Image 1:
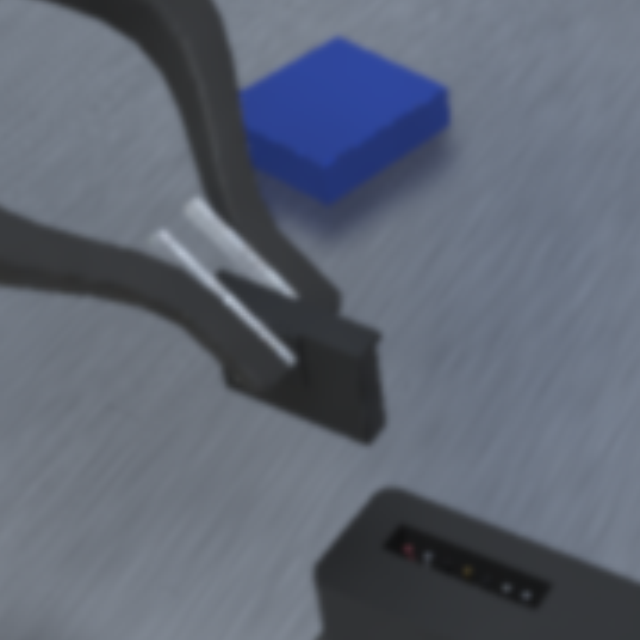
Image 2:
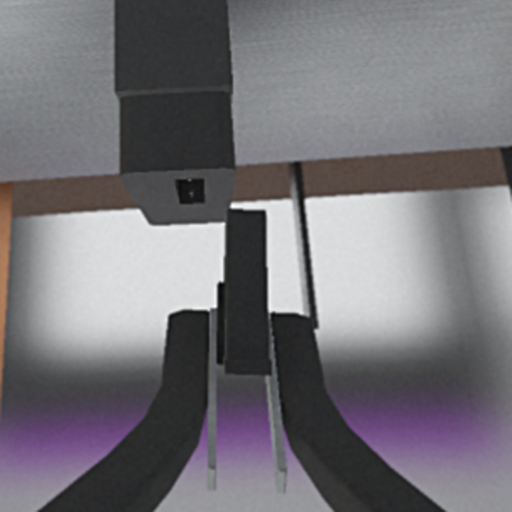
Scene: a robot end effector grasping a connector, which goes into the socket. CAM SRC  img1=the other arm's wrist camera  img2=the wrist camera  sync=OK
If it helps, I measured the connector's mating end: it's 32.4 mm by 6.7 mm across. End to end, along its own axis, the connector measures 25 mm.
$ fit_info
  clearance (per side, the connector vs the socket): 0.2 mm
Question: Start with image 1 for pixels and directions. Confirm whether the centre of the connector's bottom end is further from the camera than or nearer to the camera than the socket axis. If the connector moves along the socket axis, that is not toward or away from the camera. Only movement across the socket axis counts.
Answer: Further
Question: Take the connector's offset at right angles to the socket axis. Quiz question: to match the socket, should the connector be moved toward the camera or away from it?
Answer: Toward it
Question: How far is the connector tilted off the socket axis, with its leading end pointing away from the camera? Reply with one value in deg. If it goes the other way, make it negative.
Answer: 5
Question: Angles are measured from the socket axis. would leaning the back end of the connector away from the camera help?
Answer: yes
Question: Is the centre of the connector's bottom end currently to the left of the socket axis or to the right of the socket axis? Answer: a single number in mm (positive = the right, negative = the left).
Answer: -25.8
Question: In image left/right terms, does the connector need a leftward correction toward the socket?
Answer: No
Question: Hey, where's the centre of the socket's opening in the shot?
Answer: (466, 565)
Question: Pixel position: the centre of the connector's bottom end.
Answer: (305, 405)
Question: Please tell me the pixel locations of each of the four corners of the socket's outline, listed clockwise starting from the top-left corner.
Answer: (400, 522), (554, 583), (535, 611), (380, 548)
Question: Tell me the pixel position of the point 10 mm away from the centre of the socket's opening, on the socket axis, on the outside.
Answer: (464, 529)
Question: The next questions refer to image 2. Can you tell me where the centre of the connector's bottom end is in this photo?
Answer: (242, 219)
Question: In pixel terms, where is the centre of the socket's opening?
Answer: (190, 192)
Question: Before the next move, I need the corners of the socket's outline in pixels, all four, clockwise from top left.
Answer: (173, 179), (203, 177), (205, 203), (180, 204)
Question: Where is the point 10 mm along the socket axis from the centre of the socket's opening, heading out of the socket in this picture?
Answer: (192, 231)
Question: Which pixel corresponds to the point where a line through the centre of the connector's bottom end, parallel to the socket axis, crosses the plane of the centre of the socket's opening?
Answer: (237, 149)
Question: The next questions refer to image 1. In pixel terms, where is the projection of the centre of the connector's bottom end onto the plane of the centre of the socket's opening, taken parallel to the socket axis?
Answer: (314, 456)
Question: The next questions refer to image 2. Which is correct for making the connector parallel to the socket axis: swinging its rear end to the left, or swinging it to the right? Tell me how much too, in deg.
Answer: Right, 4 degrees
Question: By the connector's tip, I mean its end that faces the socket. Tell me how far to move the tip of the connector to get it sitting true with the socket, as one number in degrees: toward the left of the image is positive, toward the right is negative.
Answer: 4°
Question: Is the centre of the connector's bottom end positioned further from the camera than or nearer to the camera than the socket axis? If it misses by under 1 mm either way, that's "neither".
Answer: Nearer
